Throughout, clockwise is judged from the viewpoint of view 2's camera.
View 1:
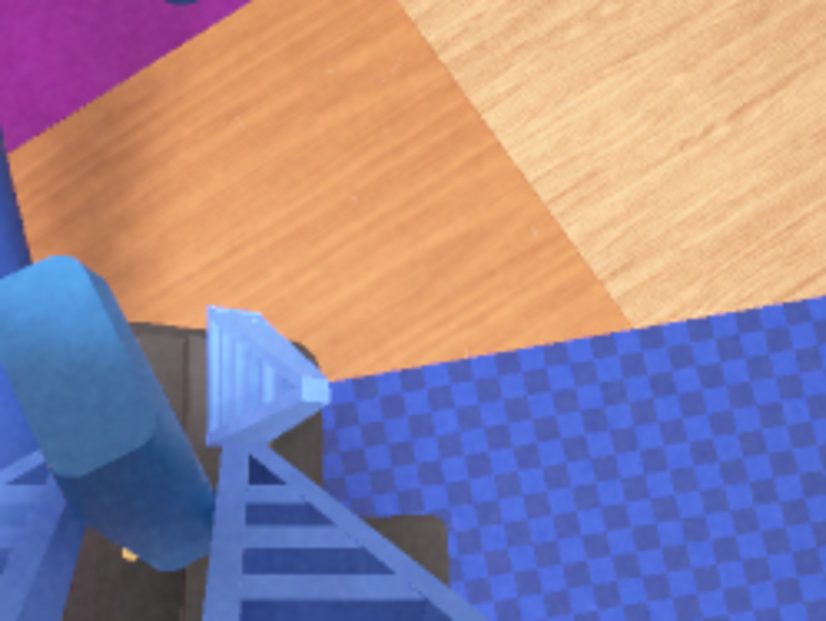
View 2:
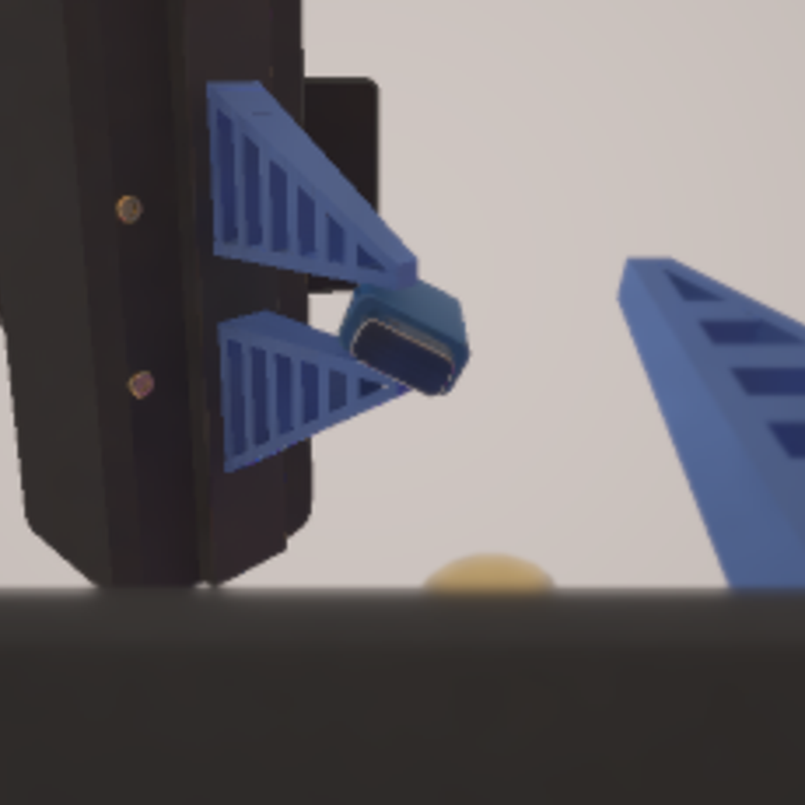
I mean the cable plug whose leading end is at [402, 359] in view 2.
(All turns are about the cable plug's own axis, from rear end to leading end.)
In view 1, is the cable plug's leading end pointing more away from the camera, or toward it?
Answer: away

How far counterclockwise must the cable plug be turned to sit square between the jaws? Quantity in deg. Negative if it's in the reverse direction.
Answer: +27.3
